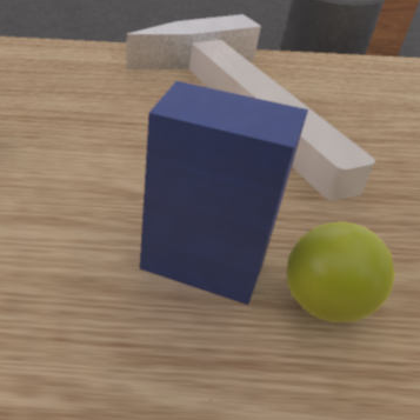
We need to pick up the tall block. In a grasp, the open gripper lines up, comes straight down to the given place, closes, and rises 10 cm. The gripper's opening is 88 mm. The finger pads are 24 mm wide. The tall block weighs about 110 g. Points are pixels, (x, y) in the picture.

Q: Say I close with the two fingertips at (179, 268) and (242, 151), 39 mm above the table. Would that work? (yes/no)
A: yes
